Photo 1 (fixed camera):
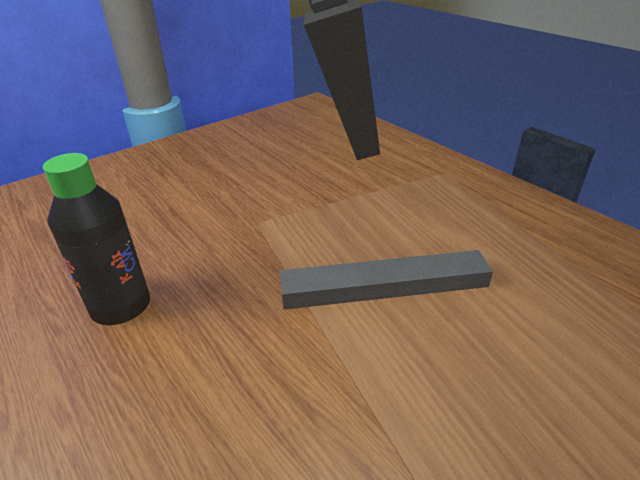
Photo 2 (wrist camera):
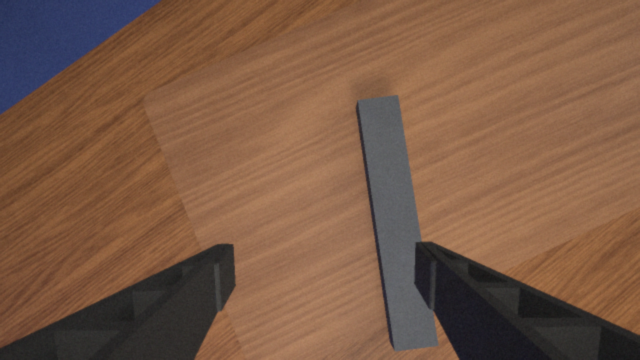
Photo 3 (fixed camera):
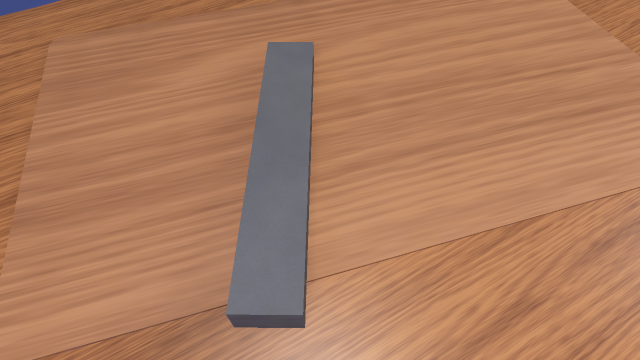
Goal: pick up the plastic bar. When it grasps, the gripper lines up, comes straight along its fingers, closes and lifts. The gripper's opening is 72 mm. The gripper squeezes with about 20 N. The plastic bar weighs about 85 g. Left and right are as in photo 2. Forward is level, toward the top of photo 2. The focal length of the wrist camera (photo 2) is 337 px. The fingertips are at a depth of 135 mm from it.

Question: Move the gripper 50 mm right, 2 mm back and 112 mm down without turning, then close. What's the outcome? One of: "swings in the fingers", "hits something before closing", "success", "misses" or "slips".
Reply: success

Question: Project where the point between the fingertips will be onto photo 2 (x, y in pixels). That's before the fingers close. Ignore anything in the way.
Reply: (393, 245)

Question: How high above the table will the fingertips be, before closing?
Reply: 8 mm

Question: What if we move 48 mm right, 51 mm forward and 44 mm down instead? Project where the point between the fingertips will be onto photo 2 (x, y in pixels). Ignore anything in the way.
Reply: (411, 158)

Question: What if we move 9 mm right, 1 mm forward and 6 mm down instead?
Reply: (346, 258)
